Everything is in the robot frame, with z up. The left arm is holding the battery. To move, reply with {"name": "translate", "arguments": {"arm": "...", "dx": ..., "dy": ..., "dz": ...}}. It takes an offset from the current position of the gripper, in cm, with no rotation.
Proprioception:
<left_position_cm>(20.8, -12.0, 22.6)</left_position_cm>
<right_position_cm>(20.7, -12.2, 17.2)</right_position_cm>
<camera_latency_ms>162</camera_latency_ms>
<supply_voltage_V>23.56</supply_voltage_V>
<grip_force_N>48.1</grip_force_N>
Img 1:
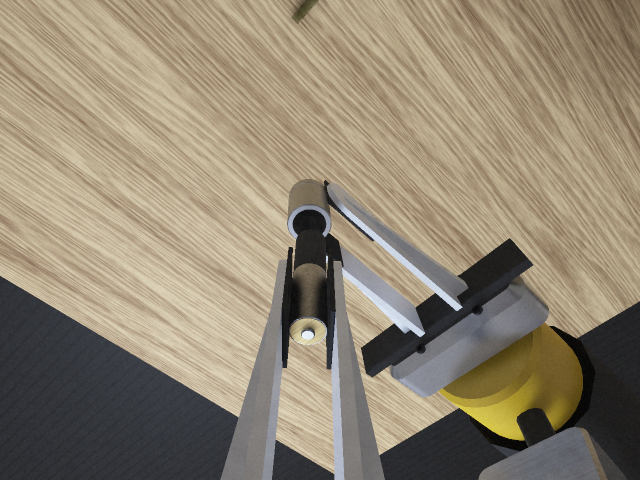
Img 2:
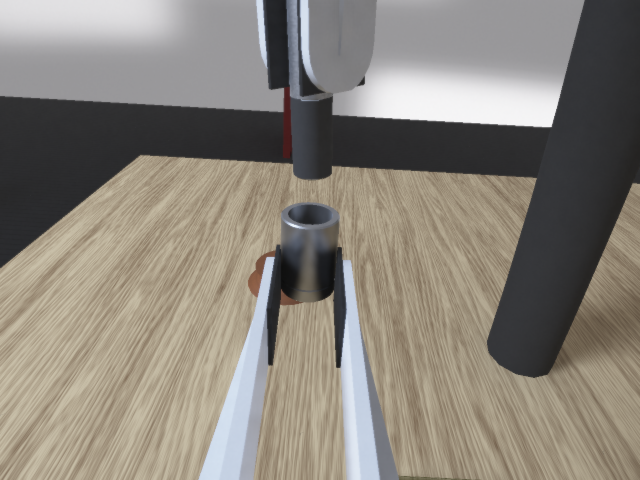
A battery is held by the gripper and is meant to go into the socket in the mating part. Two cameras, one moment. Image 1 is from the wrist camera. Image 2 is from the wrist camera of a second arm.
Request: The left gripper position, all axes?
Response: (20.8, -12.0, 22.6)
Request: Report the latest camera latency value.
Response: 162 ms
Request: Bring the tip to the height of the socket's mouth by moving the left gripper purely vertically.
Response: {"name": "translate", "arguments": {"arm": "left", "dx": 0.0, "dy": 0.0, "dz": -1.2}}
